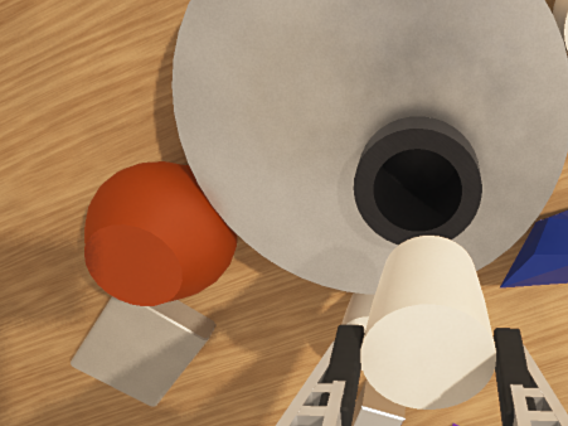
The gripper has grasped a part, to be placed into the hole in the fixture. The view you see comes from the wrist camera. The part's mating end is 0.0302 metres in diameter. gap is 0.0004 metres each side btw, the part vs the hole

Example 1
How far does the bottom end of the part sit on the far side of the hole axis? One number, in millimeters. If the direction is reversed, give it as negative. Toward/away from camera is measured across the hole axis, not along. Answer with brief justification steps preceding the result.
Leading end at (429, 276), hole at (417, 191)
Gap along the axis ≈ 43.7 mm
Pushed straight in, it lands at (430, 211)
Its miss has a component of 19.0 px further from the camera
Scale that way ≈ 2.6 px/mm
Offset = 19.0 / 2.6 = 7.3 mm
=> 7.3
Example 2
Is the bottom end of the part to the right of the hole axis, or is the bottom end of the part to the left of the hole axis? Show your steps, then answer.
Leading end at (429, 276), hole at (417, 191)
Gap along the axis ≈ 43.7 mm
Pushed straight in, it lands at (430, 211)
Its miss has a component of 13.8 px to the right
Scale that way ≈ 2.83 px/mm
Offset = 13.8 / 2.83 = 4.9 mm
=> Right
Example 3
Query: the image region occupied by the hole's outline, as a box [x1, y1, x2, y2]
[373, 149, 461, 231]
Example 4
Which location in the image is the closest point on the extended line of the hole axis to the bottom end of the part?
(413, 253)
